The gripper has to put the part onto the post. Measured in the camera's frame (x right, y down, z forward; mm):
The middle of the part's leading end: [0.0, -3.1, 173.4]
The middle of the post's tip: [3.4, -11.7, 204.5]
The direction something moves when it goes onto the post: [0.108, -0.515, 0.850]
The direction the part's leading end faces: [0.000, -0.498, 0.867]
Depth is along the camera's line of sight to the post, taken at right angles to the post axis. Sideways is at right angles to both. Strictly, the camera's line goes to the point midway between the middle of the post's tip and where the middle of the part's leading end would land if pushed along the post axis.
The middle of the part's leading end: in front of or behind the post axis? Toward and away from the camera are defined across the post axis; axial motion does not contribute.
in front

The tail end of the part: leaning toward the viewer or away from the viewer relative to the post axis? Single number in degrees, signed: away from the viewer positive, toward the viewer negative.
-2

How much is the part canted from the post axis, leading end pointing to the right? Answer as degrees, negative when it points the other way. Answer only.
-6
